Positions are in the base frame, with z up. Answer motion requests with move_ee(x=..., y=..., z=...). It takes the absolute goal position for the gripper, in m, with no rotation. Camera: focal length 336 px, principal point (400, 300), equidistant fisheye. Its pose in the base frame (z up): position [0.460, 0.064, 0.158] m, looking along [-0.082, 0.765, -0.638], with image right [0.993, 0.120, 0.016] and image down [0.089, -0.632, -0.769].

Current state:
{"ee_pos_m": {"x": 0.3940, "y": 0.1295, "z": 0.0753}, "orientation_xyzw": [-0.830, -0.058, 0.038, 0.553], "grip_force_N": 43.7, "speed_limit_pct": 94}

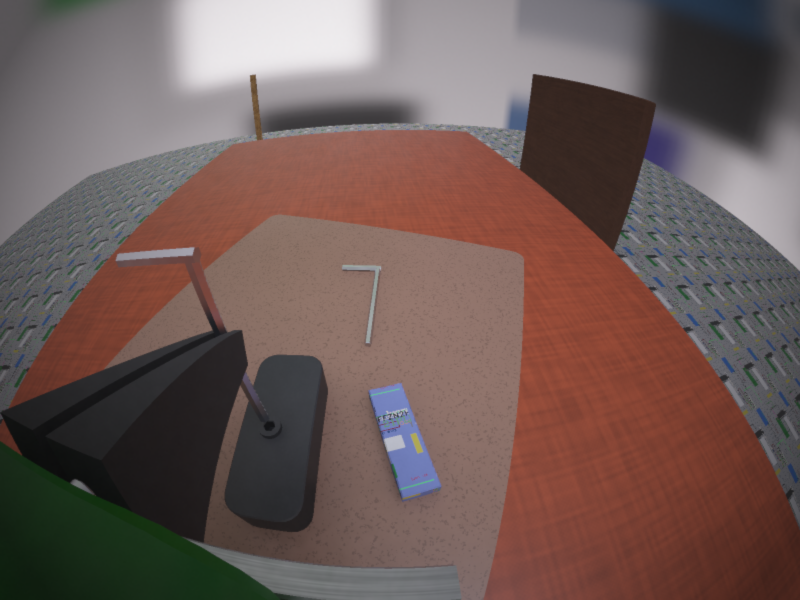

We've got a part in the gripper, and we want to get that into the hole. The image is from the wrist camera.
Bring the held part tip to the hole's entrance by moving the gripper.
move_ee(x=0.3942, y=0.1296, z=0.0688)
